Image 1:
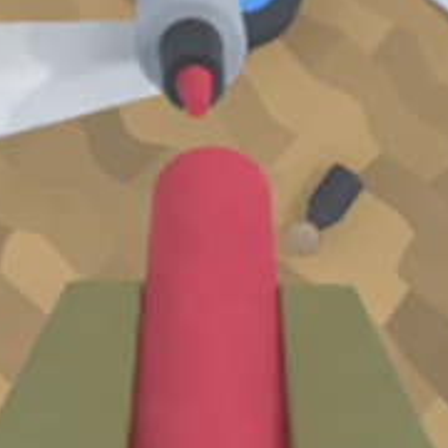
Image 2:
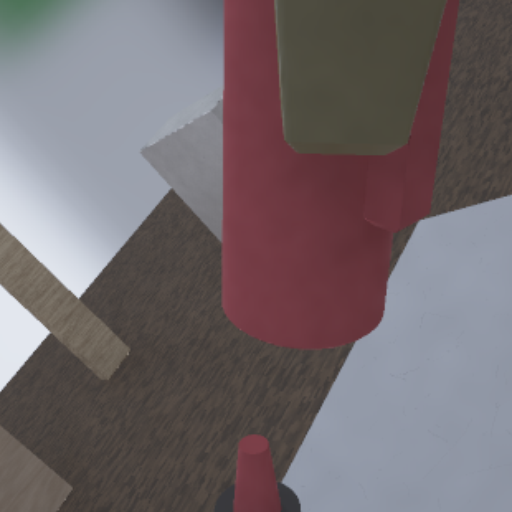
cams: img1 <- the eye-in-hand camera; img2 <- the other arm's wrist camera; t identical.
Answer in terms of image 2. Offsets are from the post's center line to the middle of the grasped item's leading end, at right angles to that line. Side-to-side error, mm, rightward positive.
4.0 mm
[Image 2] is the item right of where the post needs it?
yes
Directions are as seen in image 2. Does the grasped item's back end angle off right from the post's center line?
yes
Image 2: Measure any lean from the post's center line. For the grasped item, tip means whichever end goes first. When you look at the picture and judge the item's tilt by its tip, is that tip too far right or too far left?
The tip is too far left.
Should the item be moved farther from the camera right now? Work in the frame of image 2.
No
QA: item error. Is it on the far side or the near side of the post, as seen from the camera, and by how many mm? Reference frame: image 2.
Far side, 1.0 mm
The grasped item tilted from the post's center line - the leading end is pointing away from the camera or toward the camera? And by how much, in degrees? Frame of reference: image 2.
3° away
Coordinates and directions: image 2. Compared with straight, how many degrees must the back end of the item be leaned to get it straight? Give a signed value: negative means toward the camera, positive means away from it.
+3°
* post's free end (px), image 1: (196, 107)
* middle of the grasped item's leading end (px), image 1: (211, 197)
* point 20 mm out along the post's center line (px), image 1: (206, 206)
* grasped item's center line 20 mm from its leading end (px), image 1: (210, 336)
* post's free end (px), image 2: (253, 444)
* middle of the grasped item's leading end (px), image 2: (302, 305)
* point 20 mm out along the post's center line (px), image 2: (239, 195)
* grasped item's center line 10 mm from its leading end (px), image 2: (310, 174)
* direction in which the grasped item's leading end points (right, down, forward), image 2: [-0.02, 0.90, 0.44]
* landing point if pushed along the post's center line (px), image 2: (305, 434)
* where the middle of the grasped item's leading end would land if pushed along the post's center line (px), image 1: (205, 143)
